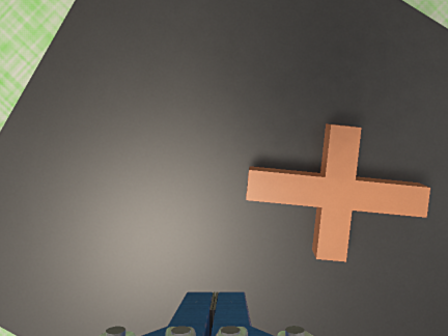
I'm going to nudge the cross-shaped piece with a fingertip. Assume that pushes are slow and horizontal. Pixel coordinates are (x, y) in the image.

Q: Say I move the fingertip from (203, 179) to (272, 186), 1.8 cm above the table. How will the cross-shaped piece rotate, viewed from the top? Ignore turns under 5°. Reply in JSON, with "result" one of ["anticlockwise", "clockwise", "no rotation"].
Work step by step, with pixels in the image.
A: In the image, it goes mostly right.
The center of mass is at (335, 191).
The push's line passes through the center of mass.
Pushing right, through the center of mass, slides it with almost no turn.
Answer: {"result": "no rotation"}
